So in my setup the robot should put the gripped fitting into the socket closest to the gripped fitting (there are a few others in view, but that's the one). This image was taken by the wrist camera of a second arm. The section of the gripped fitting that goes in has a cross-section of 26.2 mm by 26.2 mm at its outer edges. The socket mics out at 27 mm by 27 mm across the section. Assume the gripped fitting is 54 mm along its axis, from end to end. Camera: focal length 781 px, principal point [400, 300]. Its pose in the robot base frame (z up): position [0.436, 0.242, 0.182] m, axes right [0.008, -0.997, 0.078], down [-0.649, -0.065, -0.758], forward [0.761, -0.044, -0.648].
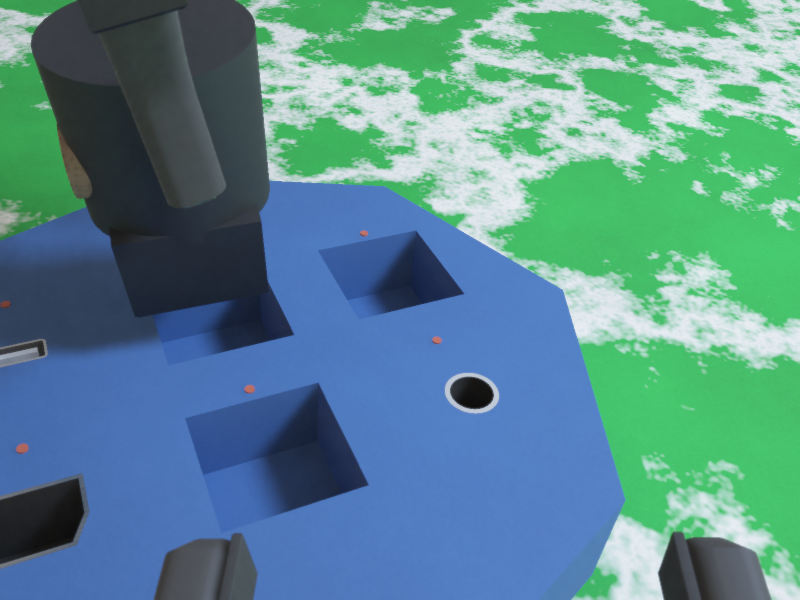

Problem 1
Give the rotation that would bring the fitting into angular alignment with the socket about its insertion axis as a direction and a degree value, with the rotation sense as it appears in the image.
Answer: anticlockwise 7 deg
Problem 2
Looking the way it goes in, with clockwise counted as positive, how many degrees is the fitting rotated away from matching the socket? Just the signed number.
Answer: +7
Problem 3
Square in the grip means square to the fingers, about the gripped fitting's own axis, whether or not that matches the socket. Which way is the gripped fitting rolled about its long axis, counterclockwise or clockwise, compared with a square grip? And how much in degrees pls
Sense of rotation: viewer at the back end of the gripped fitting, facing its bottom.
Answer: 7° clockwise
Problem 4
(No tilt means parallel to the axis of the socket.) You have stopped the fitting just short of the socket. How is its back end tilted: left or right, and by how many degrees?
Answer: Left, 3°
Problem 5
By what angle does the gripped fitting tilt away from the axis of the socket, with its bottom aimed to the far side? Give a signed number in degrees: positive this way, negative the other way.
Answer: 11
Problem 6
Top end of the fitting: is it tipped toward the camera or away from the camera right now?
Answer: toward
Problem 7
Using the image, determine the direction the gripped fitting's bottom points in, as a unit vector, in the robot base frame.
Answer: [0.20, -0.01, -0.98]
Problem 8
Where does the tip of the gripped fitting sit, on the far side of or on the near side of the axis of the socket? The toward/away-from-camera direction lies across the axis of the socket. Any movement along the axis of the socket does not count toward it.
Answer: Near side
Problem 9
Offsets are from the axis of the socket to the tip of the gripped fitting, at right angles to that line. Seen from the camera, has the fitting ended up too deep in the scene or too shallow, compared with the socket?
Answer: Too shallow
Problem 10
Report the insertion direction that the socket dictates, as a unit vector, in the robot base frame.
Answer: [0.00, 0.00, -1.00]
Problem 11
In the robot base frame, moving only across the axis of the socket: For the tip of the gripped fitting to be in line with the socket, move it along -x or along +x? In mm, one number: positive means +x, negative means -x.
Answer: 1.5
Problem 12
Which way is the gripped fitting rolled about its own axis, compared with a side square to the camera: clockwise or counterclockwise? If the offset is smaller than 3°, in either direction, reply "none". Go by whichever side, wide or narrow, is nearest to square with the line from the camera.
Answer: none
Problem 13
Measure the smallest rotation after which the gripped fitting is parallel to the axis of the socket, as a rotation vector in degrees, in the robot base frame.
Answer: [1, 12, 0]
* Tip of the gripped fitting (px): [195, 259]
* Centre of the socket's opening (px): [217, 309]
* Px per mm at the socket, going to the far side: 3.0
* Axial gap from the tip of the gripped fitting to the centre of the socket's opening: 15.0 mm
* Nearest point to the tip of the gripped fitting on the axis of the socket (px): [211, 256]
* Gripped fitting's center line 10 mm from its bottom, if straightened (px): [190, 219]
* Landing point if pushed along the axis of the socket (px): [201, 313]
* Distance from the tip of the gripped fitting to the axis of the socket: 3.5 mm
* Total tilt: 12°
